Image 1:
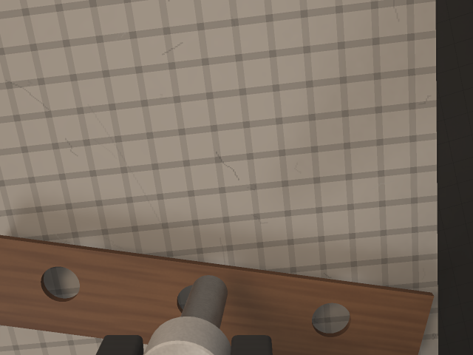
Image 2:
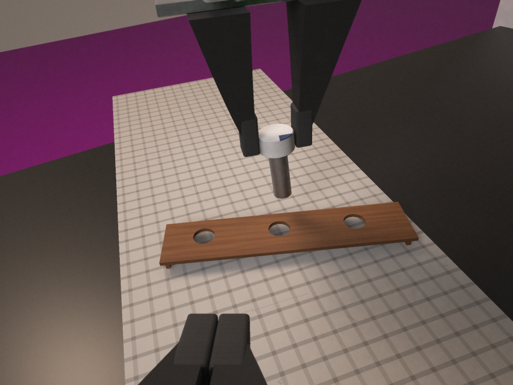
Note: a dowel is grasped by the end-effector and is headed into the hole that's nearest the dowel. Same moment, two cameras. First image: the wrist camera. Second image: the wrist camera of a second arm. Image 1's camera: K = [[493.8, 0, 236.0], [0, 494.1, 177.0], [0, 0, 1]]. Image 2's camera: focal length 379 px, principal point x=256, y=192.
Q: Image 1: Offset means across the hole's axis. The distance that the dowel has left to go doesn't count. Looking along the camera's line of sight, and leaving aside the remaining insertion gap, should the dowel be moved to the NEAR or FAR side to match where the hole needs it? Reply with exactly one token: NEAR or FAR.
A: FAR
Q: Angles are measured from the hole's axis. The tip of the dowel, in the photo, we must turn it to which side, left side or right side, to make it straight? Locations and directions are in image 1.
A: left
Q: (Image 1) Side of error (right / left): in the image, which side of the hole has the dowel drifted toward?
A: Right
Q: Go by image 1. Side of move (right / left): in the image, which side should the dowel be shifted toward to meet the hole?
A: Left
